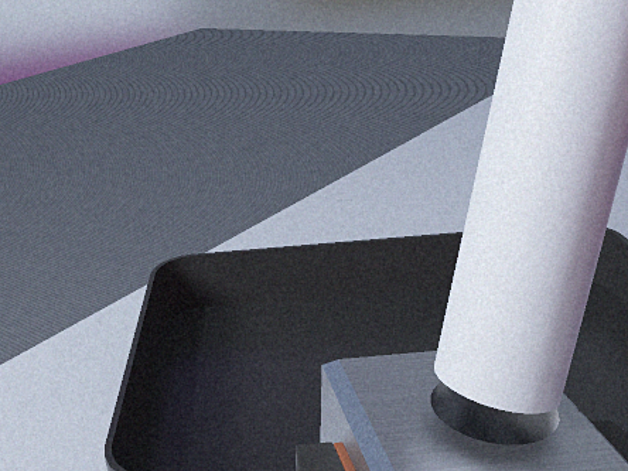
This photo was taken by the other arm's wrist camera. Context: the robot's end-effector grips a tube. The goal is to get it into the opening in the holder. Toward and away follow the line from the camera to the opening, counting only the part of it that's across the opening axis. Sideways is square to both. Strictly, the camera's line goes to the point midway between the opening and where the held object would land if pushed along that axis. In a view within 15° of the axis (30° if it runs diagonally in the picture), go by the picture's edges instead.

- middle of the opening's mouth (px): (493, 406)
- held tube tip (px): (495, 381)
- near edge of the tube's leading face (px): (494, 407)
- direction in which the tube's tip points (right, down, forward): [-0.13, 0.96, 0.25]
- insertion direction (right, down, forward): [0.03, 0.94, 0.33]
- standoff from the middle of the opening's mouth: 4 mm
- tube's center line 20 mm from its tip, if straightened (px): (509, 244)
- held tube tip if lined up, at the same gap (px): (495, 381)
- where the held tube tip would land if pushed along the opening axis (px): (493, 406)
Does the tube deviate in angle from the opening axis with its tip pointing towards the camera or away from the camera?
towards
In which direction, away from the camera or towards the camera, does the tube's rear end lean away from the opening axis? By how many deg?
8° away
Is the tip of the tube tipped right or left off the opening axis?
left
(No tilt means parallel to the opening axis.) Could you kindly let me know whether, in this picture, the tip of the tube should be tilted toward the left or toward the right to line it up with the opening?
The tip should be tilted toward the right.
